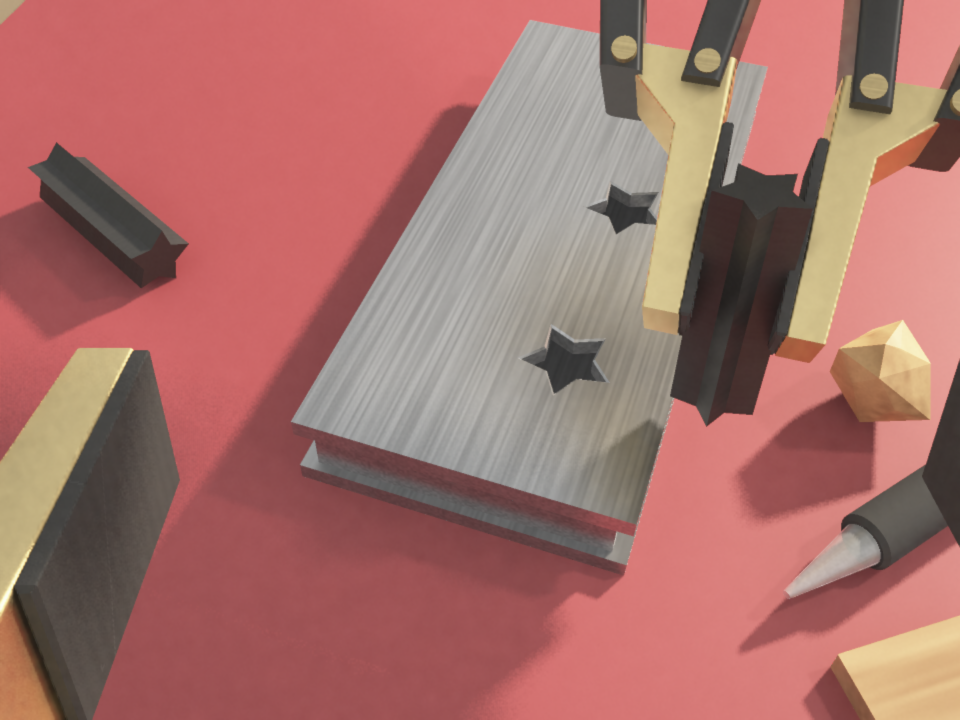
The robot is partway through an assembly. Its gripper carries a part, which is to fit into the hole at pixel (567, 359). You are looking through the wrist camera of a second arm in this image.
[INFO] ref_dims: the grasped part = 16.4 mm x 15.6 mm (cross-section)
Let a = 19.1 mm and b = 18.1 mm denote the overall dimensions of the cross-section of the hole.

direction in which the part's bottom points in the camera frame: [-0.01, 0.72, 0.70]
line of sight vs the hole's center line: 41 deg
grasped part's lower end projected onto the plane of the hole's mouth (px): (706, 418)
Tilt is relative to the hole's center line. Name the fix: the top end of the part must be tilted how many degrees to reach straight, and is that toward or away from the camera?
5 degrees toward the camera
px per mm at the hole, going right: 4.6
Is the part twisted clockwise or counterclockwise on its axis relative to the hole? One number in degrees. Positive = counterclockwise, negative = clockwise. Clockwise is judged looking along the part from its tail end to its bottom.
2
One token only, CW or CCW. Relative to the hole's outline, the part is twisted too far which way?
CCW
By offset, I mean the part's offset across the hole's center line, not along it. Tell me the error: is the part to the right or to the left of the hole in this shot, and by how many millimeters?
To the right, 30.8 millimeters
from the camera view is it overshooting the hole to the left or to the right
to the right
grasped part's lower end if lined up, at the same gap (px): (570, 336)
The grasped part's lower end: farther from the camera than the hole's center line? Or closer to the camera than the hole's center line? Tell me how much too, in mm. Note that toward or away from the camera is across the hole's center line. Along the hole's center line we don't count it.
8.5 mm closer
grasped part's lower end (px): (712, 396)
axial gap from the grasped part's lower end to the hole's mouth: 7.3 mm
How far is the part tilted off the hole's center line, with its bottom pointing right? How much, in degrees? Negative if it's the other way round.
1
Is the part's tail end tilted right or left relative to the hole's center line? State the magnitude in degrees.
1 deg left
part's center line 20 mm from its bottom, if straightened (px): (733, 328)
